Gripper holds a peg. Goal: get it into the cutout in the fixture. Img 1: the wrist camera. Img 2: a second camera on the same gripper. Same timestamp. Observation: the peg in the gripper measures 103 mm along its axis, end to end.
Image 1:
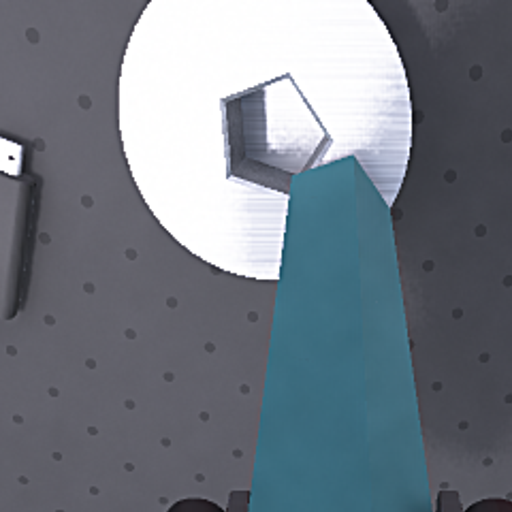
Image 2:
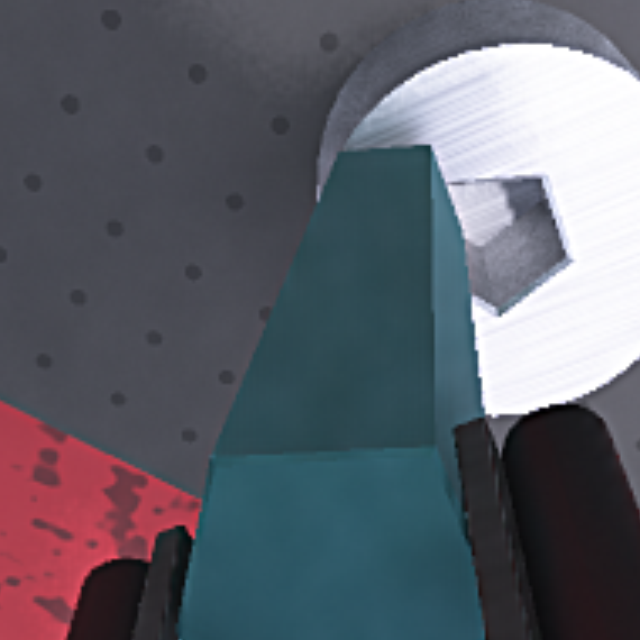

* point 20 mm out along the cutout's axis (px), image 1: (263, 157)
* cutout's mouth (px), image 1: (272, 140)
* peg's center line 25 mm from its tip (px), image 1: (336, 262)
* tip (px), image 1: (336, 207)
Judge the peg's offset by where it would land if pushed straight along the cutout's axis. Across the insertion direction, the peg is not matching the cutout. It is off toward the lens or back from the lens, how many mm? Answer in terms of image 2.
Toward the lens, 10 mm.
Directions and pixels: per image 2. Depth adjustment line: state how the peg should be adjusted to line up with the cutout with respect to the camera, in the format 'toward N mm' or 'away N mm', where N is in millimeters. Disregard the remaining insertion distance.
away 10 mm
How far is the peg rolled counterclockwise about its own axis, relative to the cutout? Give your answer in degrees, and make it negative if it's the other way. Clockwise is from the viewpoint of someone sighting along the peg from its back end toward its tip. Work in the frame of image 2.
0.0
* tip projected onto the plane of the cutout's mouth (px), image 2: (388, 203)
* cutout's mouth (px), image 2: (497, 243)
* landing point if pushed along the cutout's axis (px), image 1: (336, 204)
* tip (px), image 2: (389, 211)
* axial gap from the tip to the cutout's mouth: 3 mm
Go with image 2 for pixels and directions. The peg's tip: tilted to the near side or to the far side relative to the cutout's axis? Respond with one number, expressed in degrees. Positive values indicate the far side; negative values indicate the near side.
8.9
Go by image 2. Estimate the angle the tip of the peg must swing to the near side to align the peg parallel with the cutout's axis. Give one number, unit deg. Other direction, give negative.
8.9
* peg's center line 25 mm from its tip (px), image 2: (382, 256)
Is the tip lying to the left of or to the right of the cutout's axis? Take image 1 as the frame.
right
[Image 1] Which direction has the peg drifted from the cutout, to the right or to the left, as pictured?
It has drifted to the right.
